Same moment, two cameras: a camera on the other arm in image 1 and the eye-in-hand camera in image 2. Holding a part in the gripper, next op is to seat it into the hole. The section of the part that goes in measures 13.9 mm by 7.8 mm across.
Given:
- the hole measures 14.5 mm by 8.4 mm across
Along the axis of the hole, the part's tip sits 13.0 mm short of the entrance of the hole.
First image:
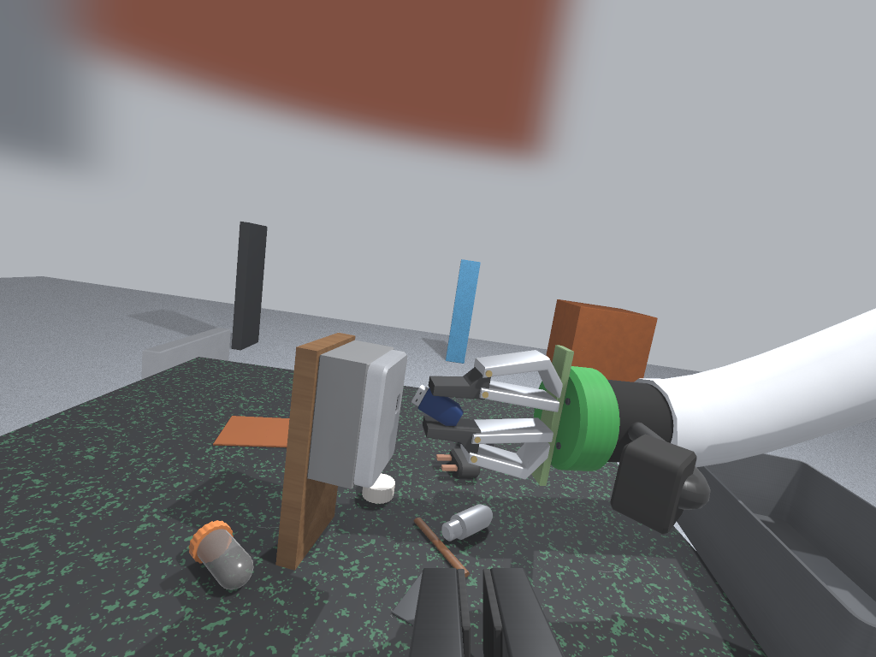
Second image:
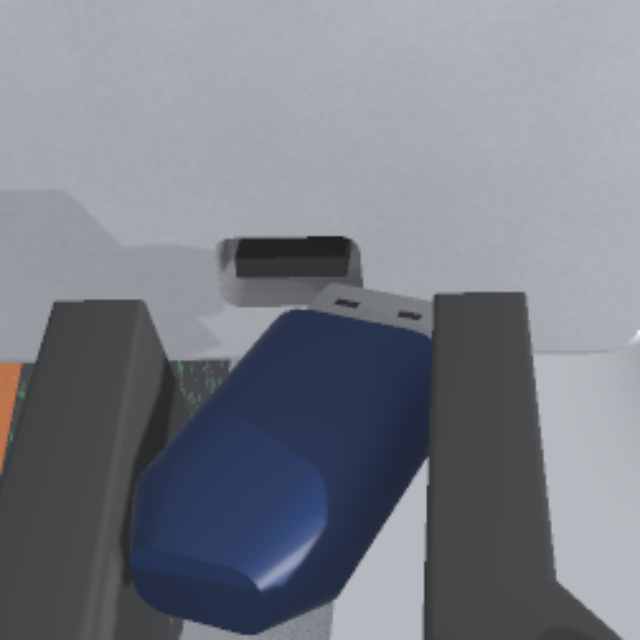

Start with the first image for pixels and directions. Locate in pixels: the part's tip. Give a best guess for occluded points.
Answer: [416, 393]

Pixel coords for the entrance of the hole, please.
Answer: [397, 403]

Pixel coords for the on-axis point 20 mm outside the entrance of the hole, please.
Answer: [424, 409]

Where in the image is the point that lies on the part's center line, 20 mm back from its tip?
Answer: [440, 407]

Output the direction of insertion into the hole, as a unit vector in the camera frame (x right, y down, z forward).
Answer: [-0.97, -0.17, 0.15]

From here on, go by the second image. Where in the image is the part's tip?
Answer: [394, 327]

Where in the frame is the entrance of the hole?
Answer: [289, 272]

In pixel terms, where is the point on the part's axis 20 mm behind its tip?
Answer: [295, 460]

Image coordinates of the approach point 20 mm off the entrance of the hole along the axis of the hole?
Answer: [261, 398]

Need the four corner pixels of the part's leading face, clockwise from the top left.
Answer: [322, 278], [462, 305], [466, 375], [330, 347]

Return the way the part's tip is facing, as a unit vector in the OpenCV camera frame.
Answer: [0.34, -0.51, 0.79]

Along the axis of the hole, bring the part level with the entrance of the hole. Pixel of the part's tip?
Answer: [404, 249]

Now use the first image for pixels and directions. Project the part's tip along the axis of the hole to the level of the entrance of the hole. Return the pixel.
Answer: [399, 389]

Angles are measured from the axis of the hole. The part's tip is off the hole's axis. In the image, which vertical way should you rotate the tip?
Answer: Down

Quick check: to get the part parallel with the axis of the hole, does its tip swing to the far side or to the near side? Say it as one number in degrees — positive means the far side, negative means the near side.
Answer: 6

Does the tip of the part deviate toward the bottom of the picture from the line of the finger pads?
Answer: No

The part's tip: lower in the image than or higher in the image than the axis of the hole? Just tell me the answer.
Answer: Higher

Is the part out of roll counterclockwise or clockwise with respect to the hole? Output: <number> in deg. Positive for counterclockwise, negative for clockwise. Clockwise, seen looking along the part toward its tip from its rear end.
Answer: 0

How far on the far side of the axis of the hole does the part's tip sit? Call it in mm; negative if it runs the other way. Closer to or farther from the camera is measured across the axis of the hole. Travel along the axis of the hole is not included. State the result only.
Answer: -6.4

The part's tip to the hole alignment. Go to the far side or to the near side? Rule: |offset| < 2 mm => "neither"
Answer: Far side

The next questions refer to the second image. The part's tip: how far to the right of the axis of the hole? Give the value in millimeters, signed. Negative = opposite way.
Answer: 10.8

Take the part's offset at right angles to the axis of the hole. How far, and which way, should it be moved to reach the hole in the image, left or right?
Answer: 10.8 mm left
